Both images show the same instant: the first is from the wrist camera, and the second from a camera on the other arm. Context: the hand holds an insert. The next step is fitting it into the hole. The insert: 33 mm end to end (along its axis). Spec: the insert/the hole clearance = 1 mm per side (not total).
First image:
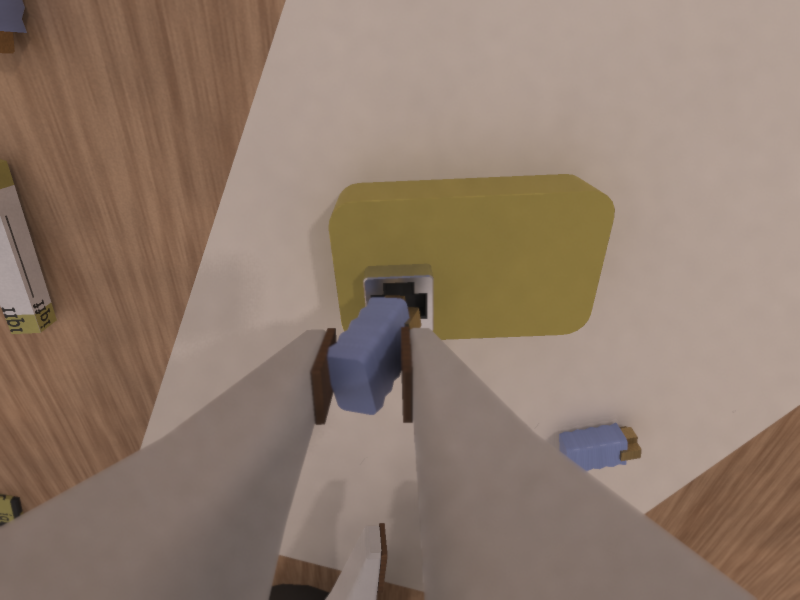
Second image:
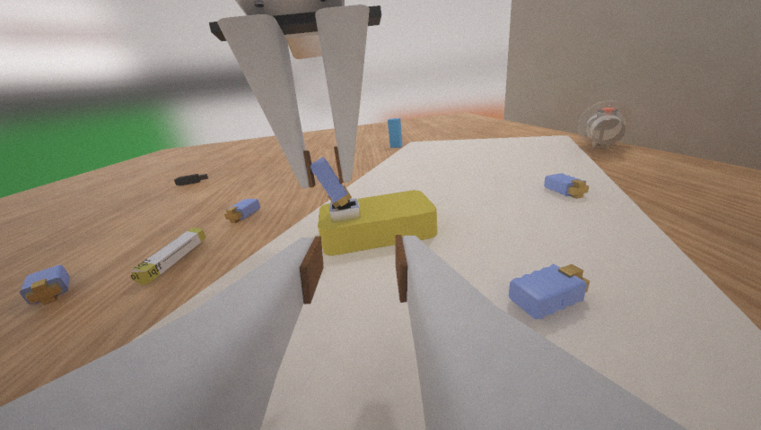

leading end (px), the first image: (399, 314)
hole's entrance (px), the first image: (399, 307)
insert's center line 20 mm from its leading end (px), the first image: (372, 354)
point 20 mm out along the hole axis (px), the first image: (400, 346)
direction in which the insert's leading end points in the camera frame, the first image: [0.36, -0.50, 0.79]
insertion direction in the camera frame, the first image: [-0.01, -0.51, 0.86]
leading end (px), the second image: (343, 201)
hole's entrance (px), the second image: (344, 204)
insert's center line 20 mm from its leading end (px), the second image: (328, 178)
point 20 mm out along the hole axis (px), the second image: (339, 178)
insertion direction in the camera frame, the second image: [0.11, 0.91, 0.41]
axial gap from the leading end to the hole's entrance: 2.7 mm
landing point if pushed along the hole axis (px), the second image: (343, 205)
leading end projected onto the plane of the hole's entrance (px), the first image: (399, 309)
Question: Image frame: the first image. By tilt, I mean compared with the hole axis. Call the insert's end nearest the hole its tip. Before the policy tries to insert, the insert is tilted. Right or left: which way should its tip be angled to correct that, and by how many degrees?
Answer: Left, 22 degrees
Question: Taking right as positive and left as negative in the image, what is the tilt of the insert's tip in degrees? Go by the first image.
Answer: 22°
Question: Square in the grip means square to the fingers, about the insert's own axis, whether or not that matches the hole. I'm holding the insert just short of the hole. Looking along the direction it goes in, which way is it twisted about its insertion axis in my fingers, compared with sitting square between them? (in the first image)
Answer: Counterclockwise
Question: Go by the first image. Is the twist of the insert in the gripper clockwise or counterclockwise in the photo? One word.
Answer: counterclockwise
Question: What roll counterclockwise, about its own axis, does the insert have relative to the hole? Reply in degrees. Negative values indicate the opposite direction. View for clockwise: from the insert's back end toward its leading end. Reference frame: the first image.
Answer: 8
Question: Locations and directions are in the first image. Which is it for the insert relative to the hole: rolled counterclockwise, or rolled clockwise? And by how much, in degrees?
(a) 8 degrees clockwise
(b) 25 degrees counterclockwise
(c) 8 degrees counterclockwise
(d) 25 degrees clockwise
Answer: c
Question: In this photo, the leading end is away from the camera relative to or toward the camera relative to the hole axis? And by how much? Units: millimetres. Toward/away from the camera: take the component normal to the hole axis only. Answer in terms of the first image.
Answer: away, 0.9 mm
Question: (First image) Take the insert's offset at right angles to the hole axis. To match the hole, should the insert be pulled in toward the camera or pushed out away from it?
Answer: Pulled in
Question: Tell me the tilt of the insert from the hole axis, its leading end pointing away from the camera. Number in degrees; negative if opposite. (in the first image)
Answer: -1
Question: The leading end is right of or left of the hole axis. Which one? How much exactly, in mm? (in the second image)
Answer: left, 0.1 mm
